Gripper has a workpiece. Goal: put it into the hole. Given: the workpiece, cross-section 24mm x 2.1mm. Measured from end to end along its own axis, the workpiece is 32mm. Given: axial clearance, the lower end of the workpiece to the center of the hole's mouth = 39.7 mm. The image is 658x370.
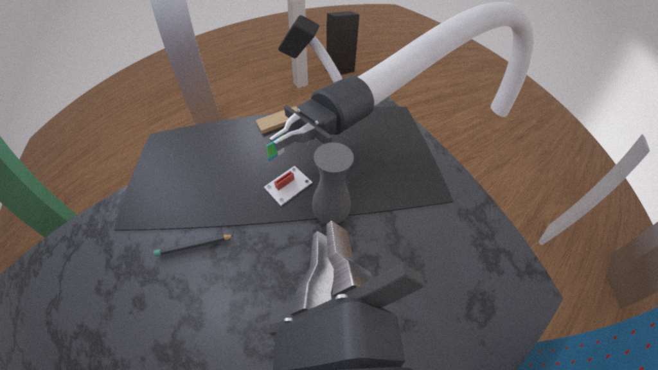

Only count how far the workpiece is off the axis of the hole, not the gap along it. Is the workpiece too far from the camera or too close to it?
Too far from the camera, by 6 mm.

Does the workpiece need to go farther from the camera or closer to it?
Closer to the camera, by 6 mm.

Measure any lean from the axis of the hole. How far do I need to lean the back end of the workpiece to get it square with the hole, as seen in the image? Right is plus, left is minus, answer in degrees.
-5°

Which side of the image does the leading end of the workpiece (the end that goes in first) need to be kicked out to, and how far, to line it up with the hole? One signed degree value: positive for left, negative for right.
-5°

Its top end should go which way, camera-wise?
Away from the camera.

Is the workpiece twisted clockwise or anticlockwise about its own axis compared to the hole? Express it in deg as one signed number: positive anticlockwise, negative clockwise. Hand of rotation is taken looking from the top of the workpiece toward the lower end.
1

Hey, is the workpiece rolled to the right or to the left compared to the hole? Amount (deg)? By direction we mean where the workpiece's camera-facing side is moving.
1 degree right
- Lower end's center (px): (276, 156)
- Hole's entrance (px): (283, 177)
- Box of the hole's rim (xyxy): [276, 172, 291, 183]
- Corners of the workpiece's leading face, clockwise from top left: (268, 160), (283, 150), (284, 151), (269, 161)
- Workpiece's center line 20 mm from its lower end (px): (275, 146)
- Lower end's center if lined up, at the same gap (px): (279, 158)
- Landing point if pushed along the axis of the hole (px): (280, 175)
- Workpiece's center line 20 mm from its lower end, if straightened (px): (274, 145)
